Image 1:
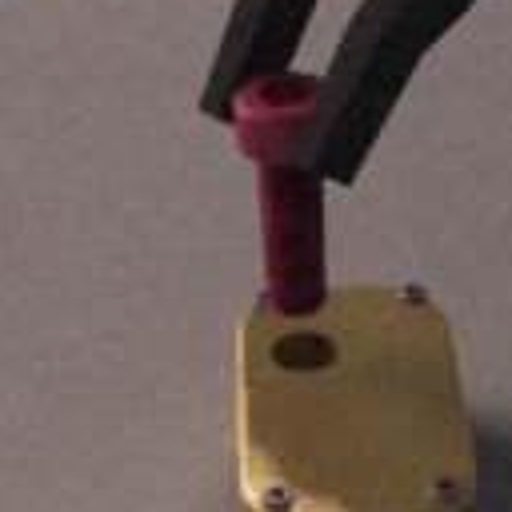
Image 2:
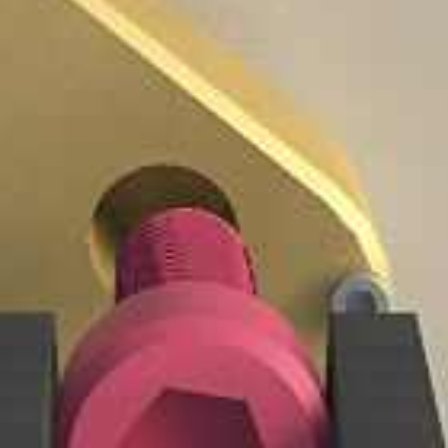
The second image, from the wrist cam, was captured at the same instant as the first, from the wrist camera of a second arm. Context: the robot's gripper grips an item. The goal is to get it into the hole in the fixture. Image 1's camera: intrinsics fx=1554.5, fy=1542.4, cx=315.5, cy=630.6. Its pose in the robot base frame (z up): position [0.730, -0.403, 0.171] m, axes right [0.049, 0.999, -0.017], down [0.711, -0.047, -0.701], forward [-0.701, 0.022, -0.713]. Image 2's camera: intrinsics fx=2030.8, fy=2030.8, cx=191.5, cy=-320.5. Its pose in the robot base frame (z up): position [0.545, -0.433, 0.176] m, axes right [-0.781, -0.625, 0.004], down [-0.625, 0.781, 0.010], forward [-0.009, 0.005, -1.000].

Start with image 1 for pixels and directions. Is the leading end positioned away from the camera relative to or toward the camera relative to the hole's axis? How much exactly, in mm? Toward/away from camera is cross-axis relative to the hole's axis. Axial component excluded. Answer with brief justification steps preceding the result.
Image 1: leading end at (297, 302), hole at (304, 351)
Image 2: leading end at (184, 274), hole at (164, 239)
Let g be the gap along the axis, d the offset away from image 1's camera, and s the offset to the right in image 1
s ≈ -1.0 mm
In image 1 it looks 7.9 mm out along the axis: 0.82 g + 0.58 d = 7.9
In image 2 it looks 1.5 mm across the axis (right is positive): 0.79 d - 0.62 s = 1.5
Solving: g = 8.8 mm, d = 1.1 mm
Answer: Away, 1.1 mm
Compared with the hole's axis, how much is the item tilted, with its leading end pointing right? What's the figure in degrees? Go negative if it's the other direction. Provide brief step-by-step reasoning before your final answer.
Leading end at (297, 302)
30 mm back along its center line: (287, 127)
If it were straight, that would be at (291, 127)
The difference has a component of 3.8 px left
At about 6.85 px/mm, that's 3.8 / 6.85 = 0.6 mm
Its tail end leans asin(0.6 / 30) = 1° that way, so its leading end points right
Answer: 1
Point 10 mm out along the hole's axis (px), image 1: (303, 299)
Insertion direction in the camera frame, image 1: [0.02, 0.70, 0.71]
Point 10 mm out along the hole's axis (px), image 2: (162, 279)
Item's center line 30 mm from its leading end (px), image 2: (191, 428)
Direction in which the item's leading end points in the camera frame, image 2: [-0.02, 0.00, 1.00]
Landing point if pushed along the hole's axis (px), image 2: (184, 239)
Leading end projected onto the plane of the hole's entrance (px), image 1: (298, 347)
